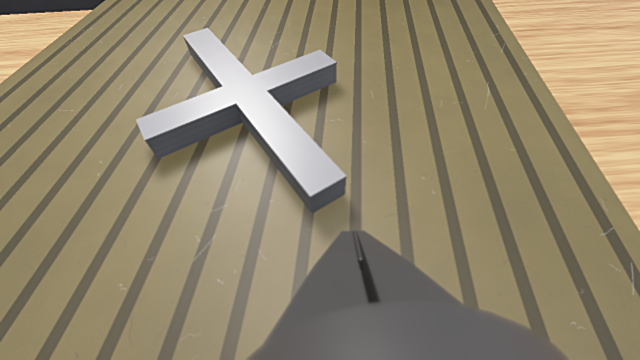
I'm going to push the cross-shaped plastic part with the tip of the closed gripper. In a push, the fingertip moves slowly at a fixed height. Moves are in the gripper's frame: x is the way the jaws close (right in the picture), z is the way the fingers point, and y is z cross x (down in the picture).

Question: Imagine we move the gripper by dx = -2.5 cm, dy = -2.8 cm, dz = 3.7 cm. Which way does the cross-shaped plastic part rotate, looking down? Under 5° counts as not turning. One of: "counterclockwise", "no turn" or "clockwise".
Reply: no turn

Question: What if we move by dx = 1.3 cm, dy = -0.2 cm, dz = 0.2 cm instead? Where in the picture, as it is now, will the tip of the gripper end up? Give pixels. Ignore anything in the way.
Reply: (385, 226)

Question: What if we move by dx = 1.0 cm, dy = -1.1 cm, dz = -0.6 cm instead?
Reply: (380, 214)

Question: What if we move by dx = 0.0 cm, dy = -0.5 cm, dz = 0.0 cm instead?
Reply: (352, 223)

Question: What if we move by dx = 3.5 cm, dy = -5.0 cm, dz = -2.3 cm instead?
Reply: (488, 107)

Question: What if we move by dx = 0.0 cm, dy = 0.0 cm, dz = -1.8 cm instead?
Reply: (357, 259)
